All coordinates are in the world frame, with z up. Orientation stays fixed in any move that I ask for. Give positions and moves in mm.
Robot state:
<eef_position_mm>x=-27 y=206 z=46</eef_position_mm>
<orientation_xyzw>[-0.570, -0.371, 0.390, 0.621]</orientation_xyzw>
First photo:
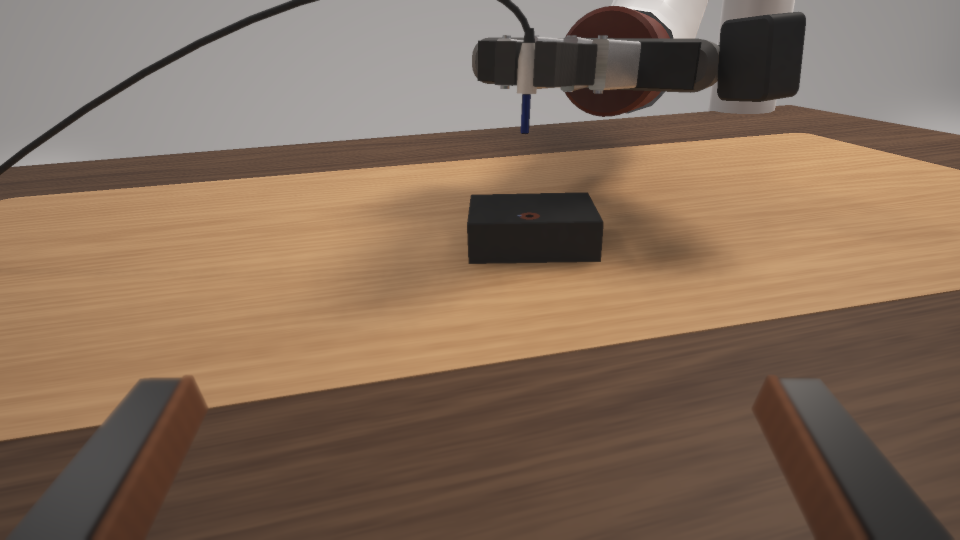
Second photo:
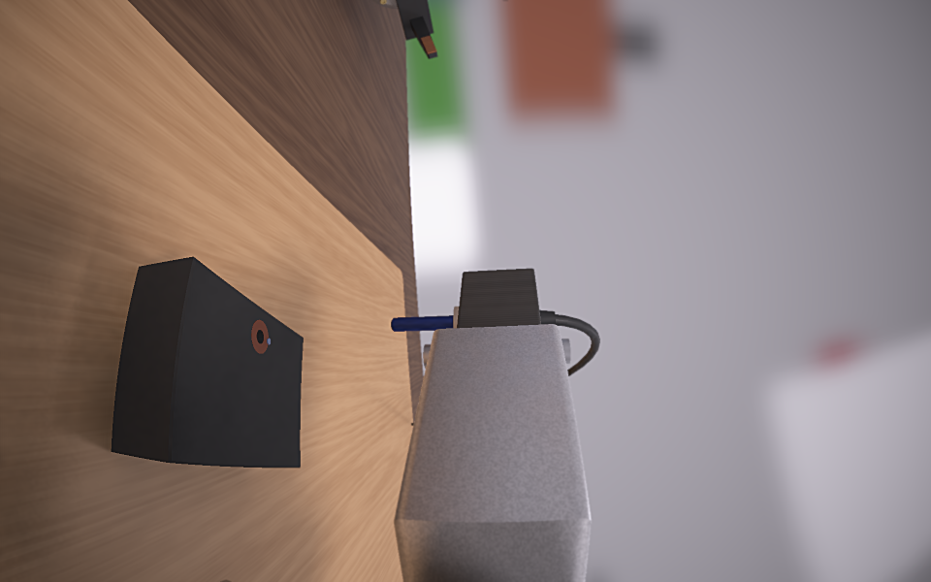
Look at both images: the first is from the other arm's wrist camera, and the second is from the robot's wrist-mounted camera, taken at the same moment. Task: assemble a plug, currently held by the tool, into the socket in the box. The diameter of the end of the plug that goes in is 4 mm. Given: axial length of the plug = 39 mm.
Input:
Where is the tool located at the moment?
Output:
x=-27 y=206 z=46
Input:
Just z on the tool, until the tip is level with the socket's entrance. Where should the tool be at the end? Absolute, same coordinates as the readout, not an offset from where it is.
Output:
x=-27 y=206 z=5
